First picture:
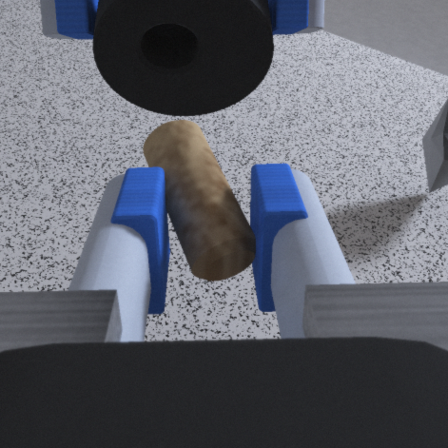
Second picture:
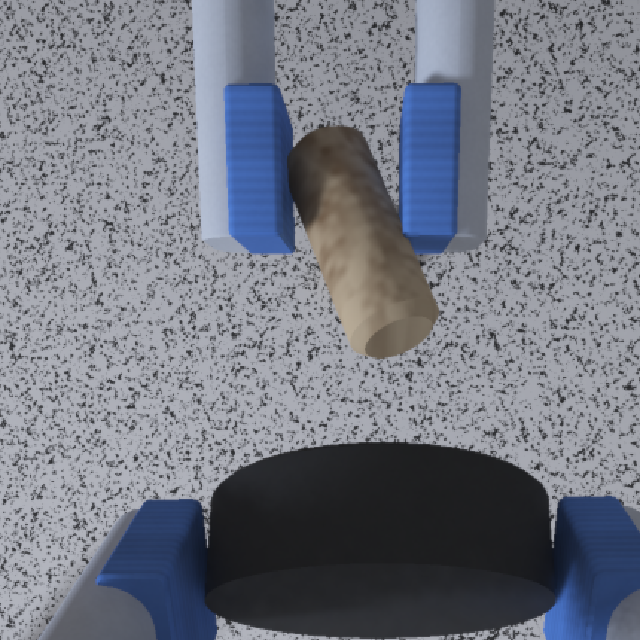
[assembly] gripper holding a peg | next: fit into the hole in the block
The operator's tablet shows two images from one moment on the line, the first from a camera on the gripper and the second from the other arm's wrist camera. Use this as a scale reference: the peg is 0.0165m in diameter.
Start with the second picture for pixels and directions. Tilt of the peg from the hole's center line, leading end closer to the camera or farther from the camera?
farther

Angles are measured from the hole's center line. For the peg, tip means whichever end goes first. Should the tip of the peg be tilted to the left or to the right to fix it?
The tip should be tilted to the left.

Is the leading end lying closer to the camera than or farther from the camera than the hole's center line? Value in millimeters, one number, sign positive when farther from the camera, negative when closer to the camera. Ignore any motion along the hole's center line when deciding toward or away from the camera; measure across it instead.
+2.3

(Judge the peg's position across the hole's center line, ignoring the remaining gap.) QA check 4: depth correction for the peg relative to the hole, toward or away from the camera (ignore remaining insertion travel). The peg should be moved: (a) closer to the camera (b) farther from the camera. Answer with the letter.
a

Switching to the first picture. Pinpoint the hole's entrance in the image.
[169, 50]

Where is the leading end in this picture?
[170, 137]

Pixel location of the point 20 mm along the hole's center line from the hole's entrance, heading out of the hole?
[168, 101]

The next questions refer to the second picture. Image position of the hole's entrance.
[404, 500]

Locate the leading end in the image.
[398, 338]

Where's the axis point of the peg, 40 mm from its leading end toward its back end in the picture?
[323, 156]

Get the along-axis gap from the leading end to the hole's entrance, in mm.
30.8 mm

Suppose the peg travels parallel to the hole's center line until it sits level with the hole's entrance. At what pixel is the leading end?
[401, 505]

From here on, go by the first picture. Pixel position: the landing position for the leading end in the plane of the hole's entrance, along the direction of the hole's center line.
[171, 56]

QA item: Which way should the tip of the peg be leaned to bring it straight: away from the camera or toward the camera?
The tip should be leaned 4.4° toward the camera.

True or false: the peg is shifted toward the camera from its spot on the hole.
False
